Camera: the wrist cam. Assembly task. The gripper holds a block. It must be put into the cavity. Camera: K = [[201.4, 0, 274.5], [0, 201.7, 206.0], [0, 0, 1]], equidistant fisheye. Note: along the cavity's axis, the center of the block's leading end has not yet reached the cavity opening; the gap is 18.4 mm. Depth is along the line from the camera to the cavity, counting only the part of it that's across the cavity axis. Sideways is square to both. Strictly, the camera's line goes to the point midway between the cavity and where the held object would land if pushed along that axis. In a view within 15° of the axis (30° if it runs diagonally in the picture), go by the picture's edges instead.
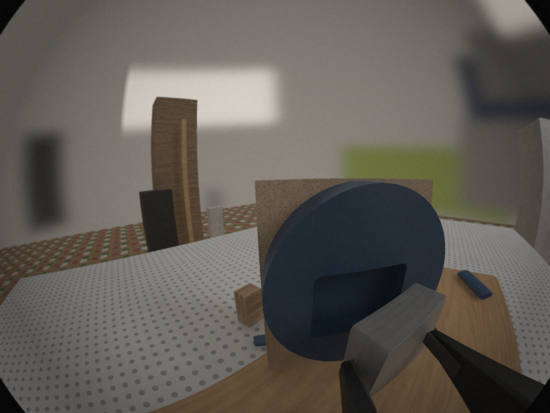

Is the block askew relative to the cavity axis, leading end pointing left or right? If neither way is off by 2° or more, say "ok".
Left
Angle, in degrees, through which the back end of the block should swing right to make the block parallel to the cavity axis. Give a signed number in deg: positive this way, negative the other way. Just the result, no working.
-18
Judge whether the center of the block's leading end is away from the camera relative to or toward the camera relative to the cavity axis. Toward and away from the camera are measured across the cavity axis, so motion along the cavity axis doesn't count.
Away
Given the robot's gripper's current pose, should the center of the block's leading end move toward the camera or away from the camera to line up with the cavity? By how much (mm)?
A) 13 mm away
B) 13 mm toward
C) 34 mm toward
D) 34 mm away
B
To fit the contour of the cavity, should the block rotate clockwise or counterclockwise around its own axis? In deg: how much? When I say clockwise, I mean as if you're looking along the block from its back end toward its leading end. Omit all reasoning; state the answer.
1° clockwise
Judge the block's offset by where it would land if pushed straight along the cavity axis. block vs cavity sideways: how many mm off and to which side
1 mm, right
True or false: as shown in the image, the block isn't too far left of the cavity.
True
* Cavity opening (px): (360, 303)
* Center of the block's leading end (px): (382, 331)
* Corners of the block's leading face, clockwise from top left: (350, 325), (417, 281), (401, 333), (338, 378)
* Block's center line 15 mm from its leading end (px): (401, 343)
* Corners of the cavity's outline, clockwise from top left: (314, 277), (407, 262), (392, 320), (309, 338)
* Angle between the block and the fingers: 21°
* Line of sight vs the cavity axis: 46°
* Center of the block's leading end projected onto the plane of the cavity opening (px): (370, 313)
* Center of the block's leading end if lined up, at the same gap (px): (373, 322)
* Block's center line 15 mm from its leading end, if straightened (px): (394, 347)
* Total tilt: 21°
